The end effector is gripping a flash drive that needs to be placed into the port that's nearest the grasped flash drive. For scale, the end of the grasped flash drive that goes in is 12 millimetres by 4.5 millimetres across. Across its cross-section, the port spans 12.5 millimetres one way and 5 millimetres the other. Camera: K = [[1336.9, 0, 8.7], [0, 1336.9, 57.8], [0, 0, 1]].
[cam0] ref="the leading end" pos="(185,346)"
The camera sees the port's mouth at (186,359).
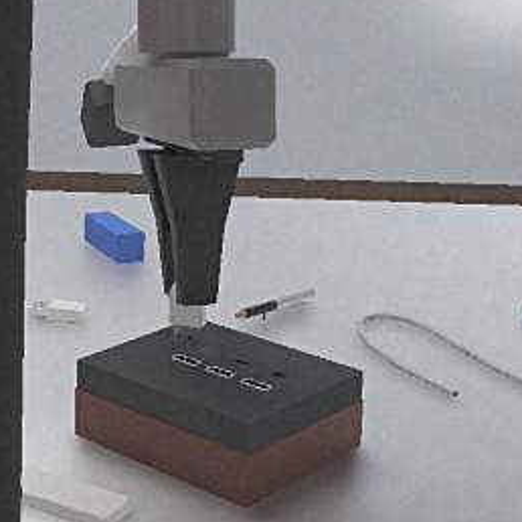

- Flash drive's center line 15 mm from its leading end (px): (187,316)
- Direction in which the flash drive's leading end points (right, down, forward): [-0.02, 0.98, 0.22]
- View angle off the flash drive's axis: 66°
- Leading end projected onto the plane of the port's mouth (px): (185,358)
